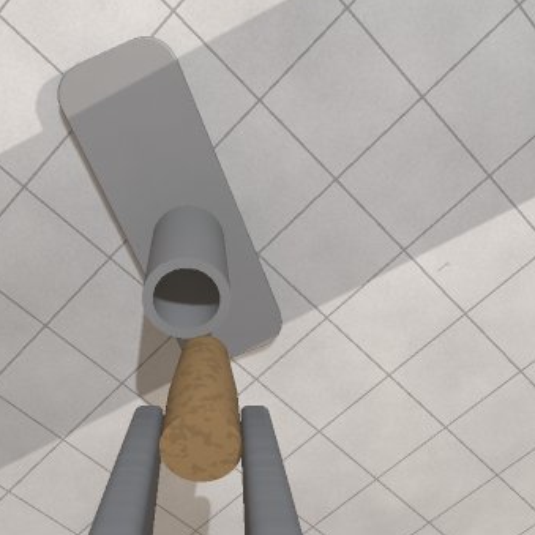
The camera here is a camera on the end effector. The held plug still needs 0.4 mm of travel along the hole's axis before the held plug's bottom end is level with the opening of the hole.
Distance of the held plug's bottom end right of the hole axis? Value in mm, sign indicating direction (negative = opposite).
+4
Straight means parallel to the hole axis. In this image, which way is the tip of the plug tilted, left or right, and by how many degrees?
Right, 1.7 degrees
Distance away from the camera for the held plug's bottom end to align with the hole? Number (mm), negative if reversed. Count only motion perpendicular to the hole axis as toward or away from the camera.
-15
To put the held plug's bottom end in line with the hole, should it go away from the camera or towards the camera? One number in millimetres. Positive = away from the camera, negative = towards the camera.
-15
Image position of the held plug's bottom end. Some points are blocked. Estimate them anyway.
(204, 356)
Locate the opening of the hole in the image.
(186, 299)
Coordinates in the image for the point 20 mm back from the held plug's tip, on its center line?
(202, 399)
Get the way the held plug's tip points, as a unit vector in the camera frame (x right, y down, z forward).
[0.00, -0.41, 0.91]
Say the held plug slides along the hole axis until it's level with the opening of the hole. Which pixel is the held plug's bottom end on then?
(204, 355)
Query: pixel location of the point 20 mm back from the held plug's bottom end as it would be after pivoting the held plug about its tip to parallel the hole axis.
(205, 402)
